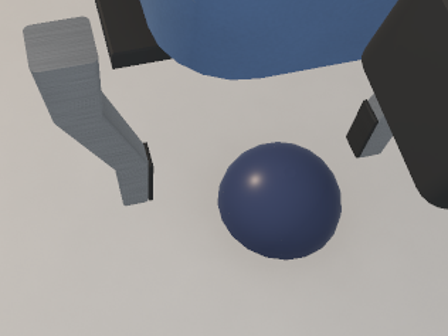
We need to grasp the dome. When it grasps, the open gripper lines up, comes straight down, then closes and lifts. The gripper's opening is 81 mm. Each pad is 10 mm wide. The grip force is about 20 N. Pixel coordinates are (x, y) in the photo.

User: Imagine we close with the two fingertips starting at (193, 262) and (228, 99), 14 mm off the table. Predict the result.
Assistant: The fingers miss it, and close on air.
